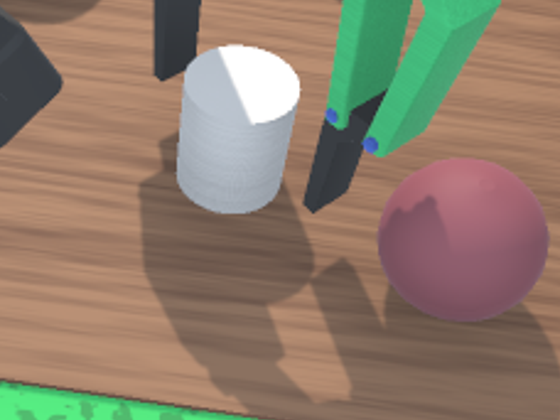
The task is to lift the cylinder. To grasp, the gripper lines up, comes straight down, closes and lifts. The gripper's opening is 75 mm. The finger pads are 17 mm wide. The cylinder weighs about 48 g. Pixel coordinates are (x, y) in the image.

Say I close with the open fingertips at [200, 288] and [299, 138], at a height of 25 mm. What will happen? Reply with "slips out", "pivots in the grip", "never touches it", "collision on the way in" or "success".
collision on the way in
